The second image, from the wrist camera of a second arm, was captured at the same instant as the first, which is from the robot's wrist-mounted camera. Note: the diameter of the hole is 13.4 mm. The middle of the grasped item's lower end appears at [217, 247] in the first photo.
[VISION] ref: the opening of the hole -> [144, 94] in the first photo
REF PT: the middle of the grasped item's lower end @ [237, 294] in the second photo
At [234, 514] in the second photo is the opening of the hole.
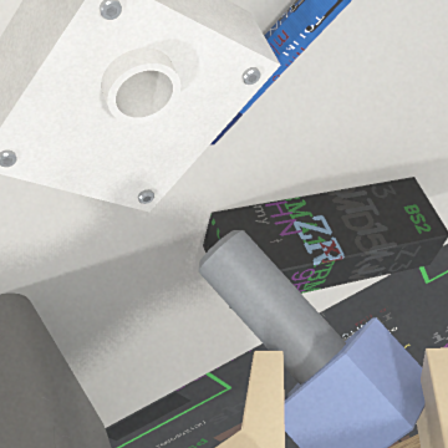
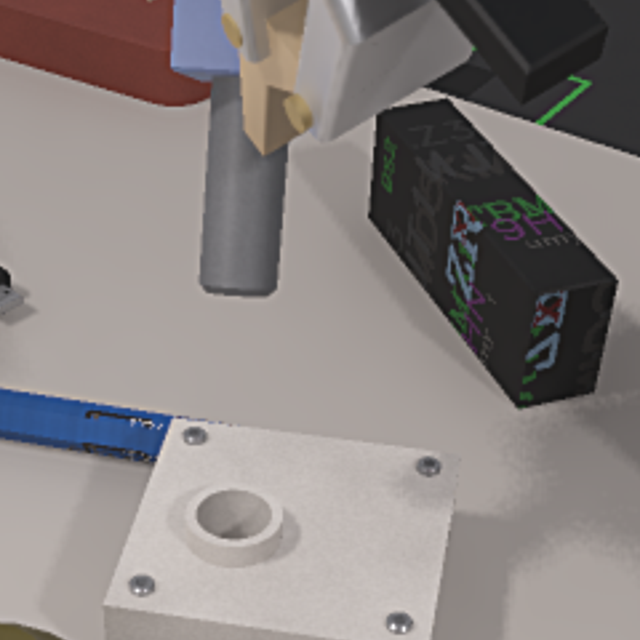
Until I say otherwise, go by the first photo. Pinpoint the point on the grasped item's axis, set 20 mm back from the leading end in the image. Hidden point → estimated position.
[284, 321]
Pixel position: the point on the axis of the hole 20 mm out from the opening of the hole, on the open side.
[173, 160]
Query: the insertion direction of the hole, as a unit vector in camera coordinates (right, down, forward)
[-0.35, -0.83, 0.44]
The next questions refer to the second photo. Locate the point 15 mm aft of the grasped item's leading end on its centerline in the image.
[244, 193]
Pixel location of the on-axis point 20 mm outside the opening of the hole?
[235, 422]
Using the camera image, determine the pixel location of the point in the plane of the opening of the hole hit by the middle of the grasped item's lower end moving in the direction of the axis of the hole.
[234, 509]
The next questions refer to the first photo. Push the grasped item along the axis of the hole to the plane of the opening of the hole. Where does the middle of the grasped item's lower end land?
[149, 95]
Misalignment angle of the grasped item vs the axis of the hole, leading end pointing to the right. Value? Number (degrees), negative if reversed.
-18
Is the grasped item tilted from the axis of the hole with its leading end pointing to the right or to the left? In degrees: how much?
18 degrees left
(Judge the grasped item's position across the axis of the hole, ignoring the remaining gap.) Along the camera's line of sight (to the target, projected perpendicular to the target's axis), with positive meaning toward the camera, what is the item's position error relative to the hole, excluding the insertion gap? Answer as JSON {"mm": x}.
{"mm": -0.9}
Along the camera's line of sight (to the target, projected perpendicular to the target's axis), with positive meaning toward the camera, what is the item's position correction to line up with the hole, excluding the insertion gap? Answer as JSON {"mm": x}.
{"mm": 0.9}
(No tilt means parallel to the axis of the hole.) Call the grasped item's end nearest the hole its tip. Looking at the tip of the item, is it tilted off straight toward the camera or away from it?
Toward
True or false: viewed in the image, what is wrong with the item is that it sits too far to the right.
True
